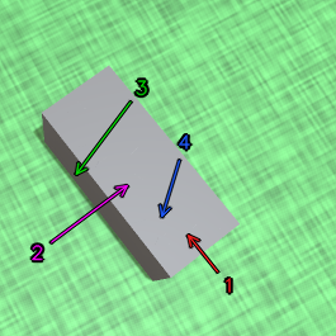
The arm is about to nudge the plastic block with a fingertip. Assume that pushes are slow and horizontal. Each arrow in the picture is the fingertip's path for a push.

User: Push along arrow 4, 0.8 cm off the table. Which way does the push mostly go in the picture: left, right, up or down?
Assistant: down

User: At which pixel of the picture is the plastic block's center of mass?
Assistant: (132, 178)

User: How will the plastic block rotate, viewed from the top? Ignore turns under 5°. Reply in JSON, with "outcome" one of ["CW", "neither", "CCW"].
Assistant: {"outcome": "CW"}
